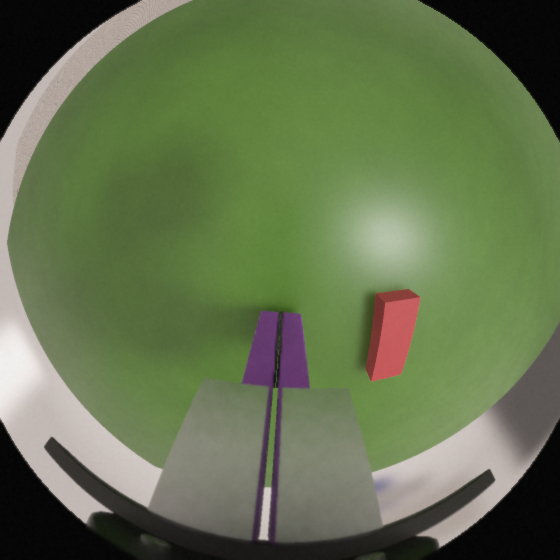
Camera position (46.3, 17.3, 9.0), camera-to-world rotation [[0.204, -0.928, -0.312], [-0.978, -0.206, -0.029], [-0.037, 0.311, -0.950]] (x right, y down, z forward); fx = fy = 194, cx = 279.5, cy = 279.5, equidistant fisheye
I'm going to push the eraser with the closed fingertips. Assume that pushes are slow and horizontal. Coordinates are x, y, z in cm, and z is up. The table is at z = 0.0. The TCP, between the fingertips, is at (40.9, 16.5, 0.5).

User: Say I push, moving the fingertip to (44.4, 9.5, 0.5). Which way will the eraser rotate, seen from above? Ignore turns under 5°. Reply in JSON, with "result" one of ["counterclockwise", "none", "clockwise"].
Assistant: {"result": "clockwise"}

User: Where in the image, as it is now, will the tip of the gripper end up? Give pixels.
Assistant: (415, 294)

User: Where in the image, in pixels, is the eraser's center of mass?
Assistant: (391, 338)
